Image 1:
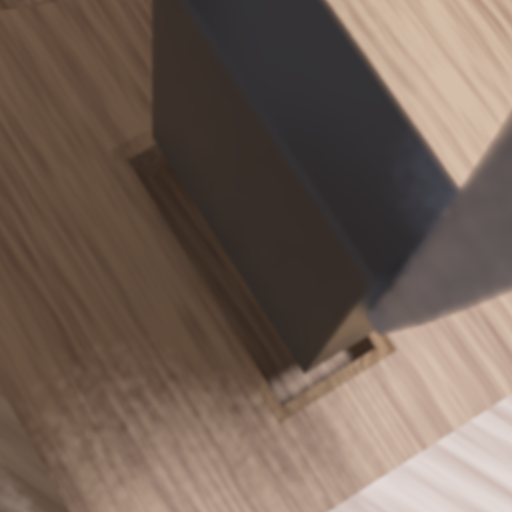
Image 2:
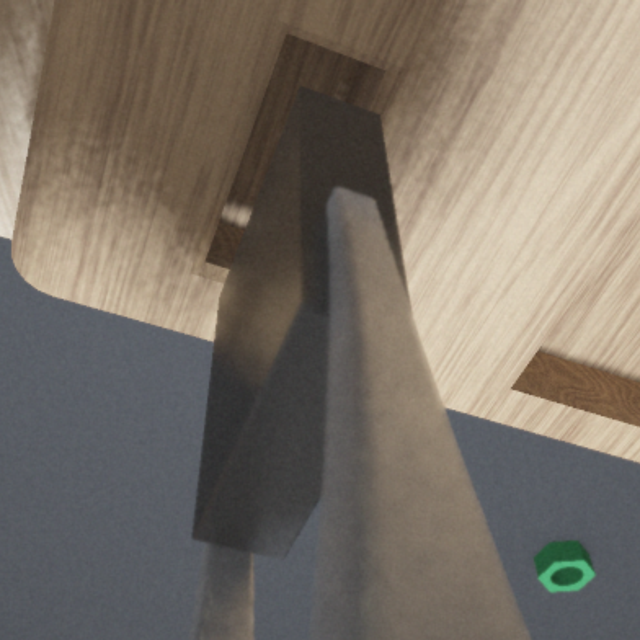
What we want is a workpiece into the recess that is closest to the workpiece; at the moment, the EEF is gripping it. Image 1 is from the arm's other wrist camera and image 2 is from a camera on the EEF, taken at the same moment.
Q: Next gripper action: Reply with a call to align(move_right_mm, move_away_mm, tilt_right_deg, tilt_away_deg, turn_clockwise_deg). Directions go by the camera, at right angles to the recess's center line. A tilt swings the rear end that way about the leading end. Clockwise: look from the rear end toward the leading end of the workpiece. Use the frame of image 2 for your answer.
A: align(-0.9, -0.9, 0, 0, 0)
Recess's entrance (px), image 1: (249, 248)
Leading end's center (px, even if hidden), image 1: (263, 231)
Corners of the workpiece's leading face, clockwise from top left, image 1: (157, 140), (225, 101), (374, 327), (304, 370)
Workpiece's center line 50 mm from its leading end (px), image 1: (307, 96)
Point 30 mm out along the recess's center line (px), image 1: (268, 185)
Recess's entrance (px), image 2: (288, 179)
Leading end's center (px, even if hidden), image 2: (293, 211)
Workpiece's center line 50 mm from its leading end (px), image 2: (291, 429)
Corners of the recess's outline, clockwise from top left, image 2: (286, 37), (387, 75), (289, 294), (203, 268)
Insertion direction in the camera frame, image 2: [-0.01, -0.67, 0.74]
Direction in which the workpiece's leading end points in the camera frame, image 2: [0.00, -0.67, 0.74]
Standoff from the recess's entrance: 9 mm
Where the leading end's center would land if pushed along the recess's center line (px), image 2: (293, 184)
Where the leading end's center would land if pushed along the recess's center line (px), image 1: (258, 247)
